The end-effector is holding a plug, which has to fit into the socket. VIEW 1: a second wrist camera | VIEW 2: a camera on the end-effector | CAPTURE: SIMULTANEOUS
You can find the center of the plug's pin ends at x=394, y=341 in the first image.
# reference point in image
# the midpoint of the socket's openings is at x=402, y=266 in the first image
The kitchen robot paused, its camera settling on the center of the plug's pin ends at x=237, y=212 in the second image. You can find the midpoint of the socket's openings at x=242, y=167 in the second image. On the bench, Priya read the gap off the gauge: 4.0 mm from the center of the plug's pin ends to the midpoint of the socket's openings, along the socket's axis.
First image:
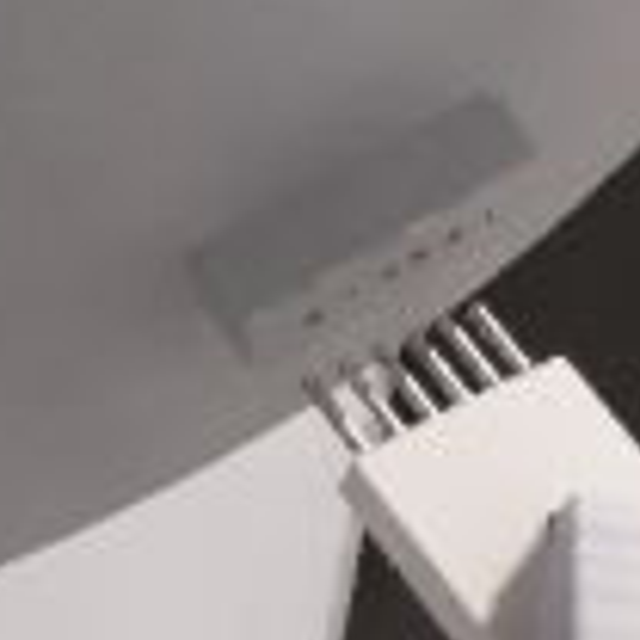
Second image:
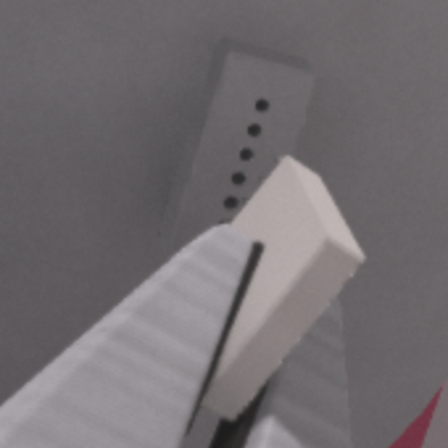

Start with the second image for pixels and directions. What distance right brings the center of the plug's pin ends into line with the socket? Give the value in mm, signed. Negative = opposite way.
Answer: +2.2
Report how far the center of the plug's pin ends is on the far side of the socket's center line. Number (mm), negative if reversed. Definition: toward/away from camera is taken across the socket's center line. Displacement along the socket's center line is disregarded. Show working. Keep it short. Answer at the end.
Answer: The second image: tip at x=237, y=212, socket at x=242, y=167
The first image: tip at x=394, y=341, socket at x=402, y=266
Let g be the gap along the axis, d the offset away from the second image's camera, and s the offset to the right in the second image
s ≈ -2.2 mm
In the second image it looks 3.7 mm out along the axis: 0.35 g + 0.94 d + 0.02 s = 3.7
In the first image it looks 3.4 mm out along the axis: 0.94 g + 0.14 d + 0.32 s = 3.4
Solving: g = 4.0 mm, d = 2.5 mm
So: +2.5
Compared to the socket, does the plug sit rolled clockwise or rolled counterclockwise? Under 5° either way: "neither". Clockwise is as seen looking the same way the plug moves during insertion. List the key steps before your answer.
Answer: Across its tip, its midline runs from x=192, y=267 to x=282, y=157
Matched to the socket, that would run from x=217, y=277 to x=258, y=146
So it's rolled about 21° clockwise
So: clockwise
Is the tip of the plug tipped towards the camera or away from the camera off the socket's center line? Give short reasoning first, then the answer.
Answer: Tip at x=237, y=212
20 mm back along its center line: x=266, y=292
If it were straight, that would be at x=275, y=296
The difference has a component of 7.6 px towards the camera
At about 11.04 px/mm, that's 7.6 / 11.04 = 0.7 mm
Its tail end leans asin(0.7 / 20) = 2° that way, so its tip points away from the camera
So: away
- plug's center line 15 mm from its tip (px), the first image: x=542, y=528
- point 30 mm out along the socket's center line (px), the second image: x=303, y=288
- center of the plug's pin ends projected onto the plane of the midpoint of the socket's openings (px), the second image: x=231, y=198
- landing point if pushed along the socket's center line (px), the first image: x=357, y=292
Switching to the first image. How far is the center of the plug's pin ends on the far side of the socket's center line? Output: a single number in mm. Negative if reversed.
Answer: -0.9
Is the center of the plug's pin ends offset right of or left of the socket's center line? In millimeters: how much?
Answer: left, 3.2 mm
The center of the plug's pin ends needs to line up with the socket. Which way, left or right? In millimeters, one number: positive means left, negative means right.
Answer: -3.2
